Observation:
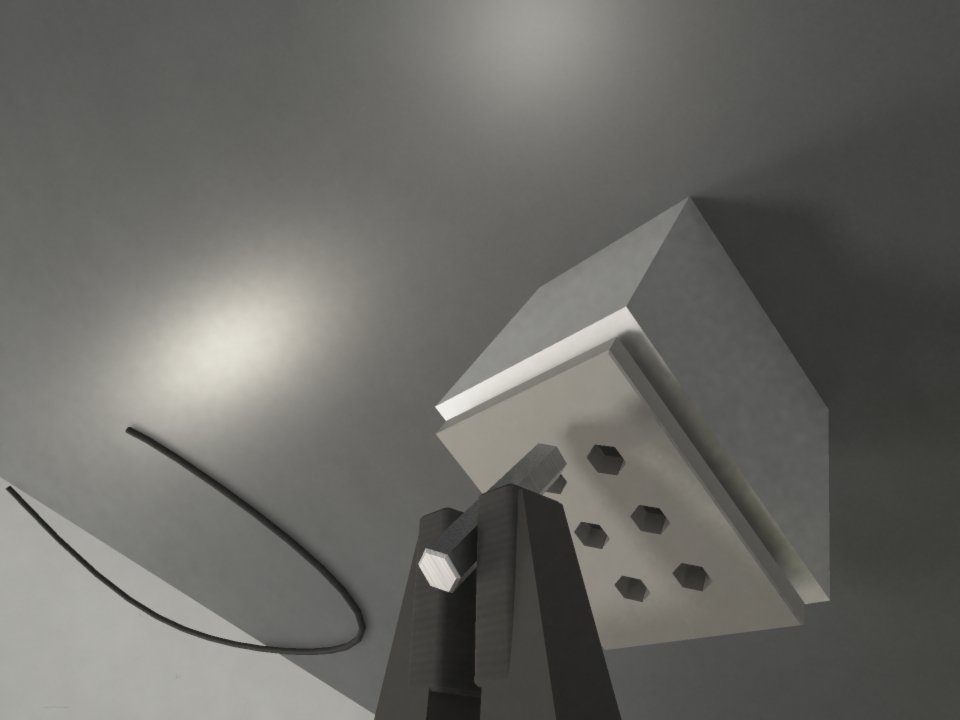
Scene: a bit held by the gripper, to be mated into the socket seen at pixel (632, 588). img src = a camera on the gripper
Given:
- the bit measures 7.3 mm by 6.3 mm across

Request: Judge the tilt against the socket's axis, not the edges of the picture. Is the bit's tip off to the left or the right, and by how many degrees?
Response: The right, 8°

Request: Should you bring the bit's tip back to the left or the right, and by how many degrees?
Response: The left, 8°

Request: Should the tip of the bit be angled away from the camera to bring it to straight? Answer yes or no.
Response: no

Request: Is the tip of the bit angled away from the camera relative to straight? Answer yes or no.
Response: yes

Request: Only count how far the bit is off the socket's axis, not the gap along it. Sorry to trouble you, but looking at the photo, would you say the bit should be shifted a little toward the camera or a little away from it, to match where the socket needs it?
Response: away

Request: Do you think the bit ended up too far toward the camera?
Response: Yes

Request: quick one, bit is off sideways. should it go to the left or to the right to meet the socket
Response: to the right
